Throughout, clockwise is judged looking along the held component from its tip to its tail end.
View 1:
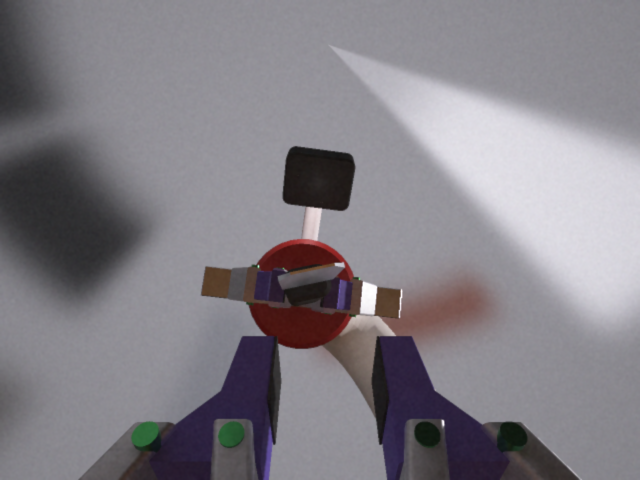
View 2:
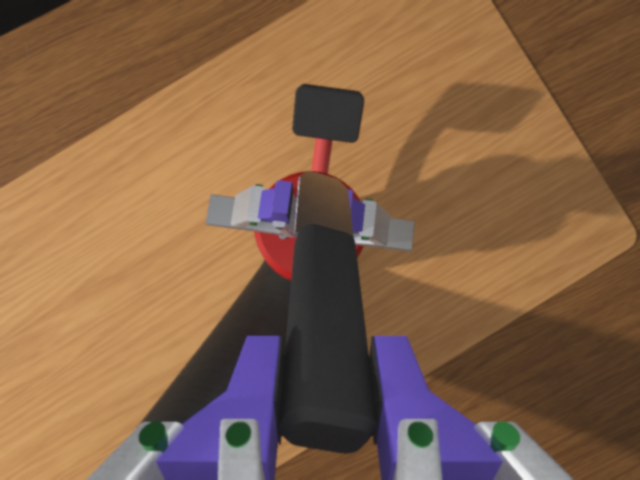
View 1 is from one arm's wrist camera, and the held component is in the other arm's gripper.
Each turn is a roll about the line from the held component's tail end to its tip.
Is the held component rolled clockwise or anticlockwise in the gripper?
anticlockwise
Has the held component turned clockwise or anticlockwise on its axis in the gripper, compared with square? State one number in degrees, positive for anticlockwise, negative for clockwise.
19
